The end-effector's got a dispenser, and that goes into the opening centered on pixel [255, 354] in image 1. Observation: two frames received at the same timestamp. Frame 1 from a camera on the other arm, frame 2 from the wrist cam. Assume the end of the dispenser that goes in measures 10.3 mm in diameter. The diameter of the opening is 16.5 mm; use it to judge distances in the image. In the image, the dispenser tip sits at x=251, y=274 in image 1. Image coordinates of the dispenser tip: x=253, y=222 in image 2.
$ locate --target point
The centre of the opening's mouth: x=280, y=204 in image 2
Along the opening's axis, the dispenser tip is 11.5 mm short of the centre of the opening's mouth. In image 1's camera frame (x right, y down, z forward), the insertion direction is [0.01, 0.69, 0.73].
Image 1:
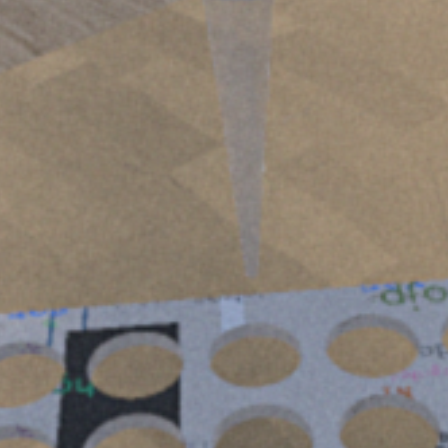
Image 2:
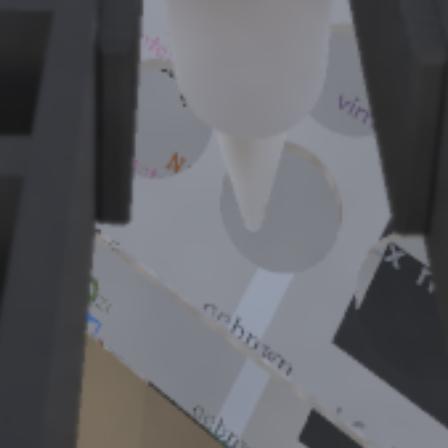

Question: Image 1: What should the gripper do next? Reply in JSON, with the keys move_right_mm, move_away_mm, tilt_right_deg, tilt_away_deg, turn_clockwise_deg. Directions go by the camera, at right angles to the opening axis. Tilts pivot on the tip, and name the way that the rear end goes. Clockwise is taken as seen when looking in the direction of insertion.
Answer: {"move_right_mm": -0.6, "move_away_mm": -7.8, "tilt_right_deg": -2, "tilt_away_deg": -5, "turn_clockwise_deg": 0}
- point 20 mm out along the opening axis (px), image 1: x=247, y=263
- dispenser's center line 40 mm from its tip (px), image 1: x=241, y=46
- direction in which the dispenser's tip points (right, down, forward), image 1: [-0.01, 0.75, 0.66]
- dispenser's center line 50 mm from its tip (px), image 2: x=249, y=57
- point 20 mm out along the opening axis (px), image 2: x=293, y=142
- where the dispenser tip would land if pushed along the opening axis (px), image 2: x=247, y=255
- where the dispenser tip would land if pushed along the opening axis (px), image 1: x=256, y=324
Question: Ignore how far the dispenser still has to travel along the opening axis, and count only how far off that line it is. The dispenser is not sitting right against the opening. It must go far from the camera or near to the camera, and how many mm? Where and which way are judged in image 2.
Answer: Far from the camera, by 7 mm.
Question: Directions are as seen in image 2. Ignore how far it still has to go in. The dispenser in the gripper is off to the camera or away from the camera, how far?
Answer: To the camera, 7 mm.
